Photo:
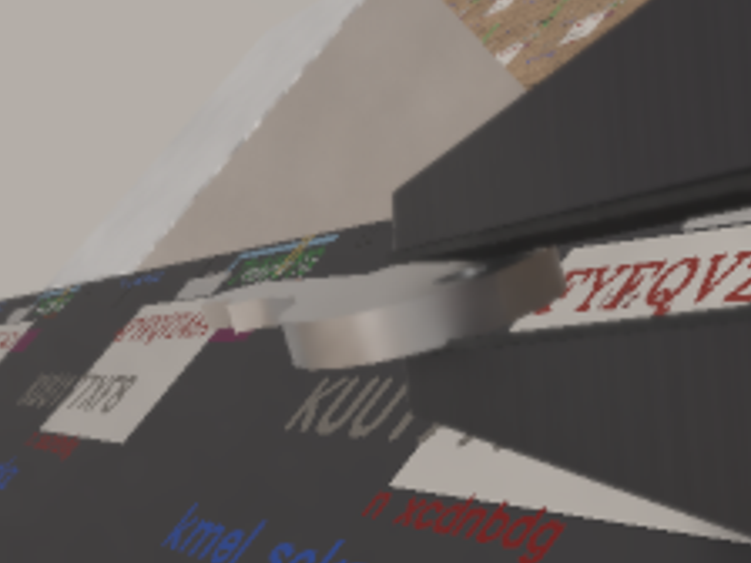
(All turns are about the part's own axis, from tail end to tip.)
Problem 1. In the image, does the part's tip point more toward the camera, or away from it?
Away

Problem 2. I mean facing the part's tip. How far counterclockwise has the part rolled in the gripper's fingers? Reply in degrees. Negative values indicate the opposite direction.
-16

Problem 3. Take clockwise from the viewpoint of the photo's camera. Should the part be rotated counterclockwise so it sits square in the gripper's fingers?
No
